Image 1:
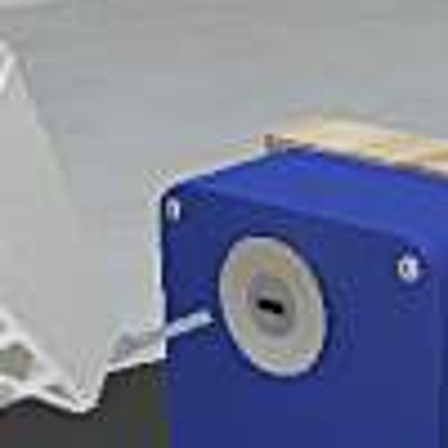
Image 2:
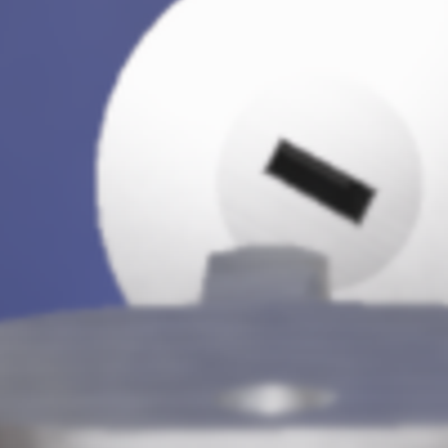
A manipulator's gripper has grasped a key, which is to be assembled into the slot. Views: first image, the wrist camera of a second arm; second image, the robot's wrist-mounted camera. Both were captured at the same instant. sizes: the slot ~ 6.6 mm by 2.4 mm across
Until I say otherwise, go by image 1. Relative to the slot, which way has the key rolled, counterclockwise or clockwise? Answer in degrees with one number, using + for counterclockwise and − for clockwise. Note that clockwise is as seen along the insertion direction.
29

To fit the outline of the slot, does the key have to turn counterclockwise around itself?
No

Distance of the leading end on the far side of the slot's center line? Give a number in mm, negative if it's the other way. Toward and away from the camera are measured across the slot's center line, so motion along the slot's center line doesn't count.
-2.8

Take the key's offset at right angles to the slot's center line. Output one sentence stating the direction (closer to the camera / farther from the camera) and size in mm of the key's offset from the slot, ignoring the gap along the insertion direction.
The key is 2.8 mm closer to the camera.

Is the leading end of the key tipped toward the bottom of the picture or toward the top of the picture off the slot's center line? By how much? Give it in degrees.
0°
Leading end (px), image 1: (205, 317)
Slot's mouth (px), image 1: (271, 306)
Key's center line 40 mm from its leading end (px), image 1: (32, 383)
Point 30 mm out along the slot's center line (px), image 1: (153, 351)
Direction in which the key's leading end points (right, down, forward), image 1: [0.82, -0.29, 0.49]
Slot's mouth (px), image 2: (319, 180)
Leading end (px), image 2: (271, 266)
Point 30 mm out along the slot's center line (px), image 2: (334, 248)
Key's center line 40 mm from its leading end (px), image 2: (274, 435)
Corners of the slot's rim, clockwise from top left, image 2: (279, 134), (378, 189), (359, 227), (260, 172)
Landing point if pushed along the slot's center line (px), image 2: (271, 221)
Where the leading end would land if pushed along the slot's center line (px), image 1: (276, 290)
